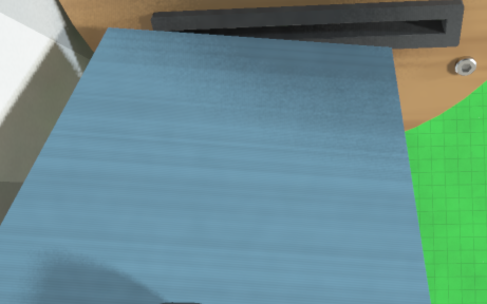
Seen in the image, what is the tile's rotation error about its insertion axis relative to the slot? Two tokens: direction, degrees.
clockwise 7.1
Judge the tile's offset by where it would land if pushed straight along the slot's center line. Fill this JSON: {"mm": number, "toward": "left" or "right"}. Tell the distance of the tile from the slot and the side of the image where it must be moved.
{"mm": 12, "toward": "right"}
